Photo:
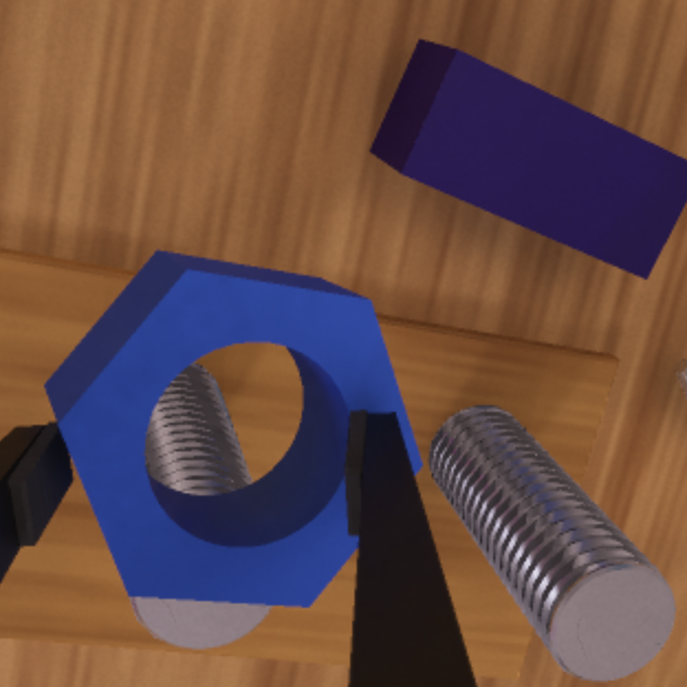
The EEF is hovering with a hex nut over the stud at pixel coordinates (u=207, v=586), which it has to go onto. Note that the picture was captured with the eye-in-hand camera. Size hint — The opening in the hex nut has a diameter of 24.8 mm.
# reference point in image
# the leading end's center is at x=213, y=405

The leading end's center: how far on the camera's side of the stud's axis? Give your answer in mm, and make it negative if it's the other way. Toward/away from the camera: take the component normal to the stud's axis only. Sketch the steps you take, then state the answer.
Leading end at x=213, y=405, stud at x=207, y=586
Gap along the axis ≈ 12.5 mm
Pushed straight on, it lands at x=203, y=373
Its miss has a component of 206.2 px nearer to the camera
Scale that way ≈ 6.09 px/mm
Offset = 206.2 / 6.09 = 33.9 mm
Answer: 33.9
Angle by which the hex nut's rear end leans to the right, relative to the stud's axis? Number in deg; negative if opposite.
7
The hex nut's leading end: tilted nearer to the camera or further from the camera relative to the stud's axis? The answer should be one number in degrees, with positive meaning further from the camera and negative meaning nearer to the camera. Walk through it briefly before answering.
Leading end at x=213, y=405
20 mm back along its center line: x=250, y=445
If it were straight, that would be at x=233, y=468
The difference has a component of 17.3 px nearer to the camera
At about 7.73 px/mm, that's 17.3 / 7.73 = 2.2 mm
Its rear end leans asin(2.2 / 20) = 6° that way, so its leading end points further from the camera
Answer: 6
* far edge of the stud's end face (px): x=222, y=644
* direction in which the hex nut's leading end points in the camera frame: [-0.33, -0.18, 0.93]
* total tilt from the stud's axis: 10 deg
